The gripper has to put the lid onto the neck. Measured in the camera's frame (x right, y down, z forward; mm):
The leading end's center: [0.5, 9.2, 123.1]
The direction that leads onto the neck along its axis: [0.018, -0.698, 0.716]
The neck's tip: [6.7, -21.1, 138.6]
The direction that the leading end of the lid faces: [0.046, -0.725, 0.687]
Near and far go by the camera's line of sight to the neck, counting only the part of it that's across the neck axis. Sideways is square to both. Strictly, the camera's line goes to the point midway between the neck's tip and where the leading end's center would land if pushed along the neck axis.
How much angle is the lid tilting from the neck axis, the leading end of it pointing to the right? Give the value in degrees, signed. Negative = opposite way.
2
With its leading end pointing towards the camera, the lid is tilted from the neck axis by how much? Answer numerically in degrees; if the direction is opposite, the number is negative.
2
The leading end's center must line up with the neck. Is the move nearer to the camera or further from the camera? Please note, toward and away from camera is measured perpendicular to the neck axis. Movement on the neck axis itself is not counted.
nearer
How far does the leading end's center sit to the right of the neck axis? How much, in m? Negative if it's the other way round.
-0.0059
